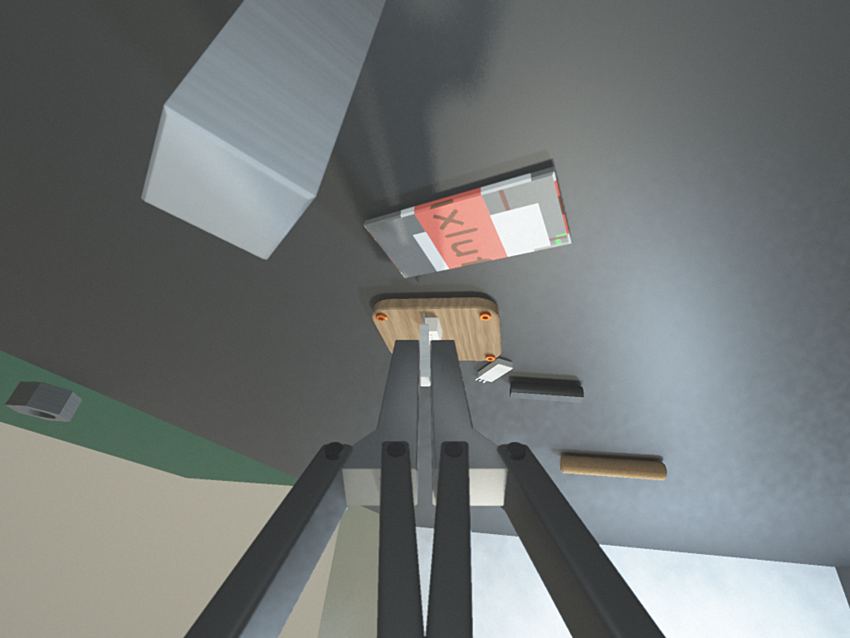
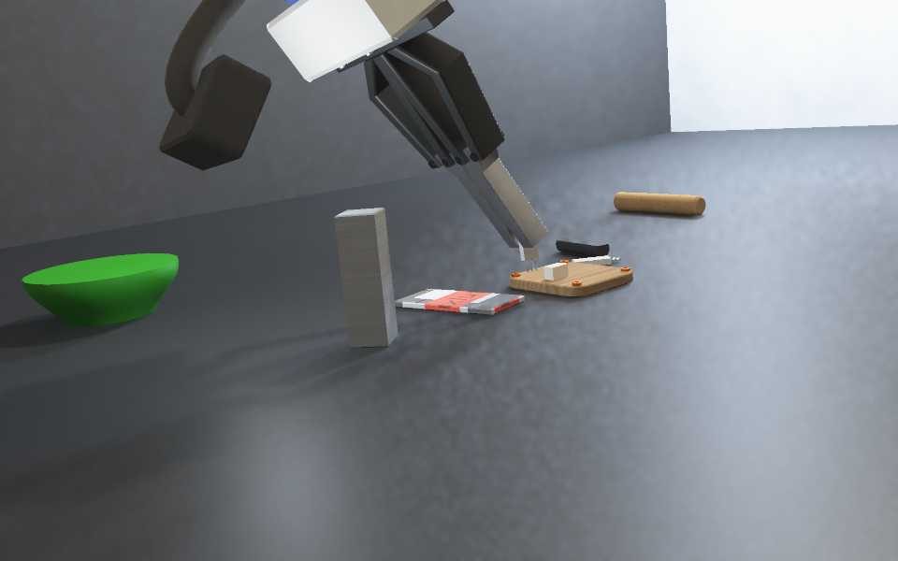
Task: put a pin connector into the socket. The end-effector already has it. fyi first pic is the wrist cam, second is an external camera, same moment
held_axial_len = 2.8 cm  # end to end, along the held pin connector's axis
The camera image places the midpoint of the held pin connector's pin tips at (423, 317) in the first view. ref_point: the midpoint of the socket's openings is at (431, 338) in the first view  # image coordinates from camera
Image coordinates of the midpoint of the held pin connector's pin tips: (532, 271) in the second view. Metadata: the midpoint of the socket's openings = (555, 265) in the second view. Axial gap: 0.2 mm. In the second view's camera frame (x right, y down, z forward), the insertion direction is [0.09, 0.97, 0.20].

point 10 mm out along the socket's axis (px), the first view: (429, 359)
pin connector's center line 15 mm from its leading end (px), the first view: (424, 350)
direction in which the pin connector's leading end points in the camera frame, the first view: [-0.02, -0.84, 0.54]
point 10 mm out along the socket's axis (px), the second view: (554, 246)
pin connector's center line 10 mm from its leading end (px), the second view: (529, 251)
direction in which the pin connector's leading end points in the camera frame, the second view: [0.16, 0.98, 0.10]
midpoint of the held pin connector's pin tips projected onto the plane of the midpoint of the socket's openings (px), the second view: (532, 271)
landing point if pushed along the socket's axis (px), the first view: (424, 316)
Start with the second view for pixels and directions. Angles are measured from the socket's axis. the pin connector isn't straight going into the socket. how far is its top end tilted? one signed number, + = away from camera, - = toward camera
+5.8°
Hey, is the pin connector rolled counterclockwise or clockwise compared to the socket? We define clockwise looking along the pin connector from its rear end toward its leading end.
clockwise
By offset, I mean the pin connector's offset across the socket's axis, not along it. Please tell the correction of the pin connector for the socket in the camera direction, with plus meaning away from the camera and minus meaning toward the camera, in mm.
+12 mm
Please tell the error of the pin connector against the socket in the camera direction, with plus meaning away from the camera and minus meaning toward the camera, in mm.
-12 mm
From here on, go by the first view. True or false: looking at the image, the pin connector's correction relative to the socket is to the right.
True
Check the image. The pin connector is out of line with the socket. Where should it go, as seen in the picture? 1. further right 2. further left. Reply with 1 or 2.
1
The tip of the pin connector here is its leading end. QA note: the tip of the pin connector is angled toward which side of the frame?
Left
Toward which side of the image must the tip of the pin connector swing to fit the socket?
Right
